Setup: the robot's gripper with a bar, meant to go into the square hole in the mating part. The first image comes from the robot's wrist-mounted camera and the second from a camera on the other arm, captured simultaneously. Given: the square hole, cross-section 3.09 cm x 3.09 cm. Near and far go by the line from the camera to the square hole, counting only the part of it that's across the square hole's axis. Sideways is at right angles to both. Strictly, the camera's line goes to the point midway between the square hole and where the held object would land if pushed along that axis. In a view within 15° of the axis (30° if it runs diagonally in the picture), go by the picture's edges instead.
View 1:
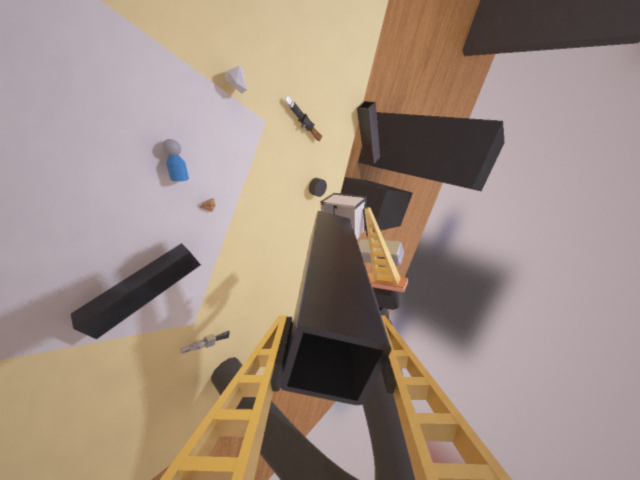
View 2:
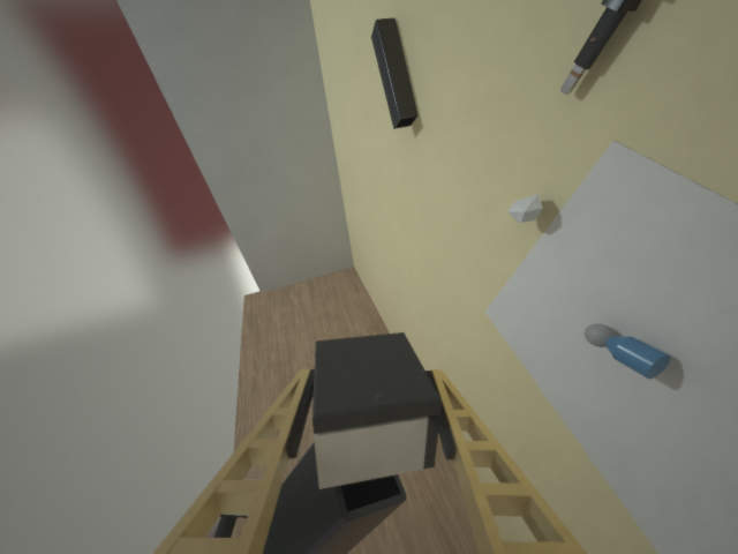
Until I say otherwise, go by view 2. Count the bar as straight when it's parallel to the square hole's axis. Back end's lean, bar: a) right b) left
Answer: b

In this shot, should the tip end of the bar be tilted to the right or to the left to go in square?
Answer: It should be tilted to the left.

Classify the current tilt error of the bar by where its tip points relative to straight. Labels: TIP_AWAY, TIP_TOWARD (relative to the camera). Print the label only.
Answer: TIP_TOWARD

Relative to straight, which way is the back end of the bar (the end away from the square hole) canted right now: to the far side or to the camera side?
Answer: Far side

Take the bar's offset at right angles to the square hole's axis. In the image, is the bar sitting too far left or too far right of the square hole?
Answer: Left

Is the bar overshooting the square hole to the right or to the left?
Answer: left

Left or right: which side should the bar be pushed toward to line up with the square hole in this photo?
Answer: right
